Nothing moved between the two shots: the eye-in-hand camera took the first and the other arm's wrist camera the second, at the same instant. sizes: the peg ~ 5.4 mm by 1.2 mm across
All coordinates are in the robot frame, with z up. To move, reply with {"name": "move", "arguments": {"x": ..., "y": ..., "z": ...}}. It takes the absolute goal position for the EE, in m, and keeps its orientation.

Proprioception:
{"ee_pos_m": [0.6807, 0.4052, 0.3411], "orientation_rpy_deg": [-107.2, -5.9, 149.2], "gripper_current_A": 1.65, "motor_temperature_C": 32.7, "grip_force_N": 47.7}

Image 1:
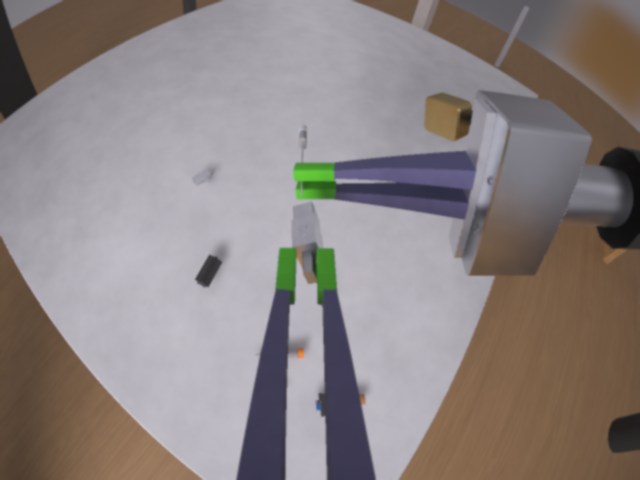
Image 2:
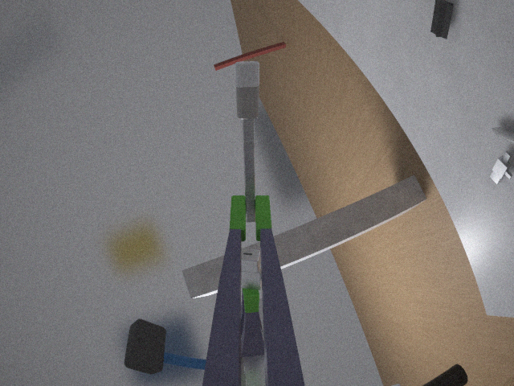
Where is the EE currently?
[0.6807, 0.4052, 0.3411]
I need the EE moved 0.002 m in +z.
{"name": "move", "arguments": {"x": 0.6807, "y": 0.4052, "z": 0.3431}}
